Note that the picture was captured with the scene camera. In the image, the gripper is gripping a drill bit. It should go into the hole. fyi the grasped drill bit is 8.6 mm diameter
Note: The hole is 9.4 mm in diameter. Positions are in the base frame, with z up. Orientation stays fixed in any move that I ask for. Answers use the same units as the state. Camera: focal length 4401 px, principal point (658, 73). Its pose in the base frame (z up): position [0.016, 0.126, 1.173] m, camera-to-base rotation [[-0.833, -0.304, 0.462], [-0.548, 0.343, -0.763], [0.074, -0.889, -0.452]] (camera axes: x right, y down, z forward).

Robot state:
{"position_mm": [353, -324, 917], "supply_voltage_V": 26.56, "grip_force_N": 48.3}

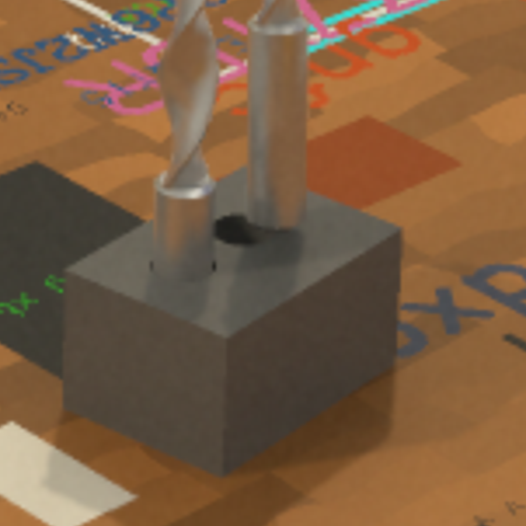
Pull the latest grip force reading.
48.3 N
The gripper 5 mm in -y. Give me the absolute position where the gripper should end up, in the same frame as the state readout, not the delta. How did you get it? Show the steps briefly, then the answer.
Now at [353, -324, 917]
Move by [0, -5, 0]
x: 353 + 0 = 353
y: -324 - 5 = -329
z: 917 + 0 = 917
So: [353, -329, 917]
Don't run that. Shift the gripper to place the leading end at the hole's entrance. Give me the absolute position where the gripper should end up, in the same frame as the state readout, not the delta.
[357, -321, 916]
